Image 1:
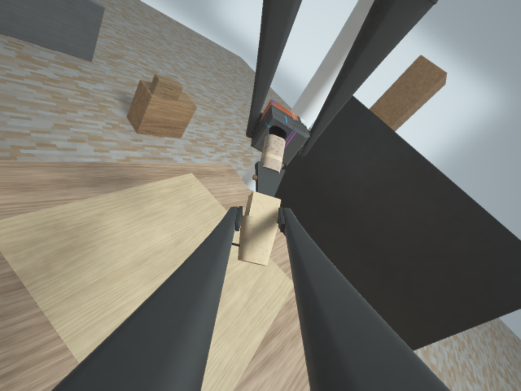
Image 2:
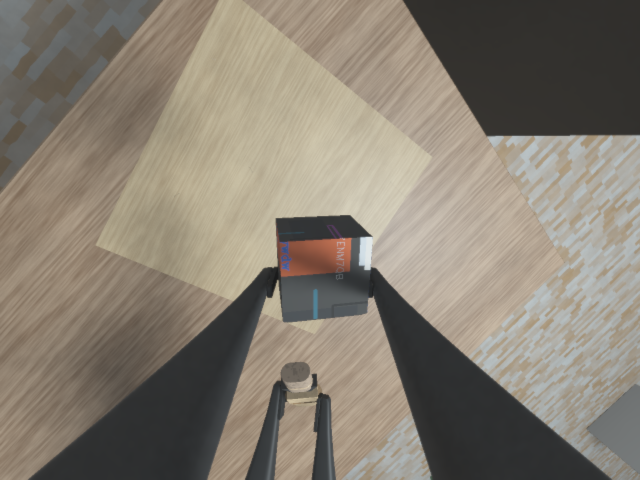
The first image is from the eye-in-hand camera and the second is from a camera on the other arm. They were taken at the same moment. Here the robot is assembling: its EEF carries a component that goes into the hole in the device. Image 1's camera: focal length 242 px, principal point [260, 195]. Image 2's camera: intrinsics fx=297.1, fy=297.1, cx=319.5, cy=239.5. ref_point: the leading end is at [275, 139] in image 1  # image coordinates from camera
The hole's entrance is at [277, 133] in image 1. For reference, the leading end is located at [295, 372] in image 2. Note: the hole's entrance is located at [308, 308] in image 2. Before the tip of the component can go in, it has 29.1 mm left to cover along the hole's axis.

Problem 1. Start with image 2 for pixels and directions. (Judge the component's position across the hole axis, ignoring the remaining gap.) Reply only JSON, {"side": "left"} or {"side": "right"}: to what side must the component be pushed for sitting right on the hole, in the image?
{"side": "right"}

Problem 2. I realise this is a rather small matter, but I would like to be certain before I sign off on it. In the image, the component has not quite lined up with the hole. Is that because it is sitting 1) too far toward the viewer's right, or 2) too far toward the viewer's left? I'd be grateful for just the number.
2

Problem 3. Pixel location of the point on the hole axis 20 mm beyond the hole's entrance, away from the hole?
[308, 345]

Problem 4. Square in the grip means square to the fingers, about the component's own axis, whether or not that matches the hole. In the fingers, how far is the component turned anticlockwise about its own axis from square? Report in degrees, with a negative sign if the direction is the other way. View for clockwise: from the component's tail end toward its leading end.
-21

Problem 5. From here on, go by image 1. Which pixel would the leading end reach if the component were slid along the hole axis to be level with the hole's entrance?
[274, 122]

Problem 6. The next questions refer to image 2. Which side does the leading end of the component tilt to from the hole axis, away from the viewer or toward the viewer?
toward

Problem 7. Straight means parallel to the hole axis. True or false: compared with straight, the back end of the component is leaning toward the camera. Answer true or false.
false

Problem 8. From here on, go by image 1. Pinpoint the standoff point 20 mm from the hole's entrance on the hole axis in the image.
[278, 145]

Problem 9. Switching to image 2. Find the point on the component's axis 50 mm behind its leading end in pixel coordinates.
[303, 391]

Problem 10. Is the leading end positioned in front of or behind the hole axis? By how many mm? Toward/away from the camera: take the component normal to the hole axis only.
in front, 6.6 mm

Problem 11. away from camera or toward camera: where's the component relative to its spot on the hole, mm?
toward camera, 6.6 mm

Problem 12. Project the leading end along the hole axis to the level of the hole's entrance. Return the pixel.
[294, 317]

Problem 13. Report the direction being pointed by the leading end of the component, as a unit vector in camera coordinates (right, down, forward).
[-0.02, -0.59, -0.81]

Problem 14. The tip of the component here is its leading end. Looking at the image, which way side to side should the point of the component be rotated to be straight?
Right
